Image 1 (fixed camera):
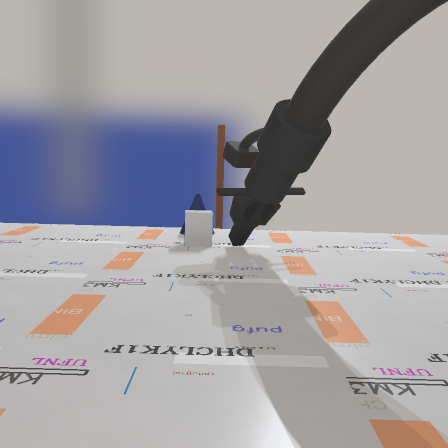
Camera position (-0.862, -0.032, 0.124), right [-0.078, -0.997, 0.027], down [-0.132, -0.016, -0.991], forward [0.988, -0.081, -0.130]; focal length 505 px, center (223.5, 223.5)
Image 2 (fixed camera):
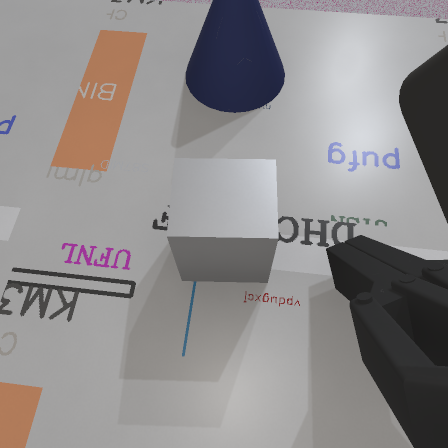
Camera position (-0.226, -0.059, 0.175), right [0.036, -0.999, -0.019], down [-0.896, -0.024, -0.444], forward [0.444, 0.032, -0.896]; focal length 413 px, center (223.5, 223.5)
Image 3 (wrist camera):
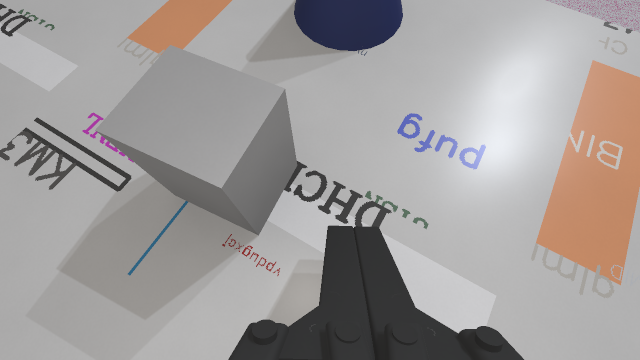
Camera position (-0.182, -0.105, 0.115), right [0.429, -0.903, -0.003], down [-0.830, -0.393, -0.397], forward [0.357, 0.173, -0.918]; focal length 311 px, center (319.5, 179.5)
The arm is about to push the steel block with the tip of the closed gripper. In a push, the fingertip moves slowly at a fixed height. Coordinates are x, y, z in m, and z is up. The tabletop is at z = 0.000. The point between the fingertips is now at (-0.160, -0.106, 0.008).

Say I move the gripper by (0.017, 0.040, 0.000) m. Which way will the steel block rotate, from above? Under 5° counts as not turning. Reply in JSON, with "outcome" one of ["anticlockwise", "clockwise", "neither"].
{"outcome": "anticlockwise"}
